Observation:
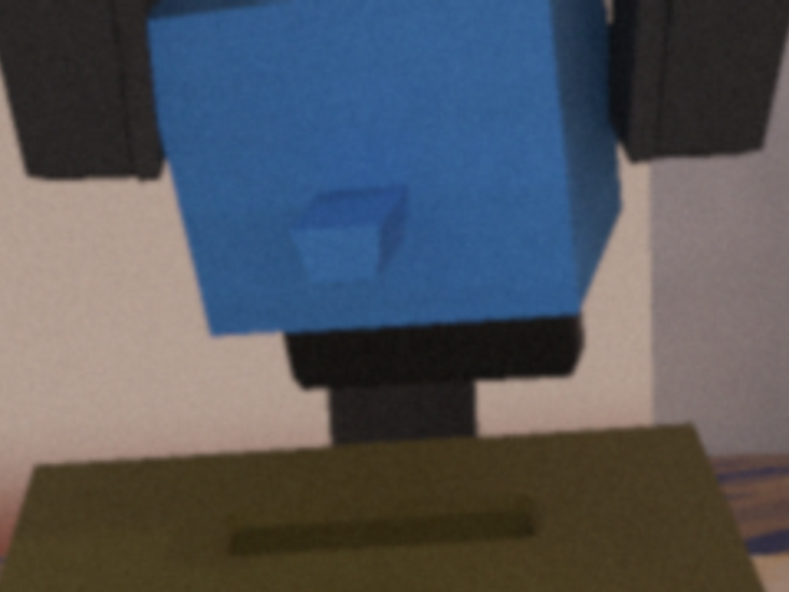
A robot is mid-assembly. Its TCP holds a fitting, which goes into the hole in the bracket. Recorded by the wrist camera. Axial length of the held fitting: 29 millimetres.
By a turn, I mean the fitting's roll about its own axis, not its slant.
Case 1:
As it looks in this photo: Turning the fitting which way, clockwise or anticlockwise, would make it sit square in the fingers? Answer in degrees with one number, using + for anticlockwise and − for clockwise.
17
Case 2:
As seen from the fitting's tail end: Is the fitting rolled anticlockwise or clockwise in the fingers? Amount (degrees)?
17° clockwise
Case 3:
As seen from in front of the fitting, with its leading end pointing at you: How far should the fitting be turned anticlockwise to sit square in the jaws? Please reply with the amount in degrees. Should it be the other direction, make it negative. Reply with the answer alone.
-17
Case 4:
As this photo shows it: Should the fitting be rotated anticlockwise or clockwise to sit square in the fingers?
Anticlockwise
